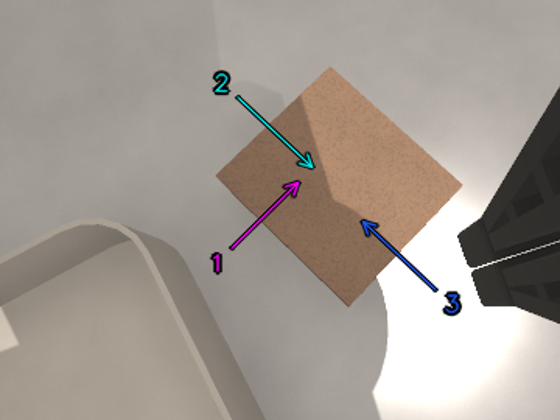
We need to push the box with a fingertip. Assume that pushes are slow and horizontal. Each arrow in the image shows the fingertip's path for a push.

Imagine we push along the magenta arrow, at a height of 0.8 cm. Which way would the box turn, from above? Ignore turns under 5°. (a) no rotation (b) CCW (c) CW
c
